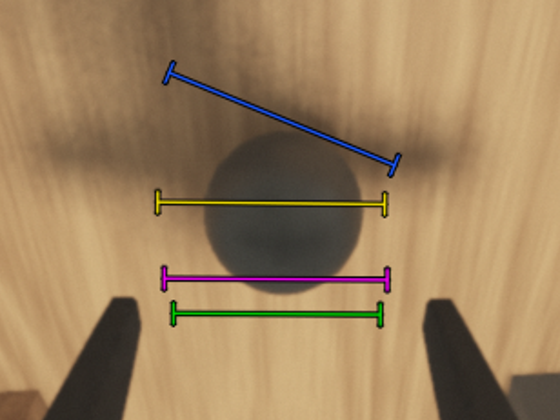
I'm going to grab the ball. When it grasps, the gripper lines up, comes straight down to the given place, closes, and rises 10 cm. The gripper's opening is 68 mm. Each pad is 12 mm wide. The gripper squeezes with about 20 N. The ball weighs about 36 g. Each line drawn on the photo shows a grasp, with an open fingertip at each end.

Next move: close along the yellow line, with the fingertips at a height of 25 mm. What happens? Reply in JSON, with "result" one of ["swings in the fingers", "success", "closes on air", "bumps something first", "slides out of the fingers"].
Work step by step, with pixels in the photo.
Open fingertips: (157, 202) and (384, 204)
Way in: clear.
The fingers overlap it by 23 mm from their tips.
Width at the pads: 48 mm
Once gripped, the pads press on it about 5° from head-on.
Weight: about 36 g
Center of mass: (283, 210), 4 mm horizontally from the middle of where it's gripped
The pads can hold that.
Answer: {"result": "success"}
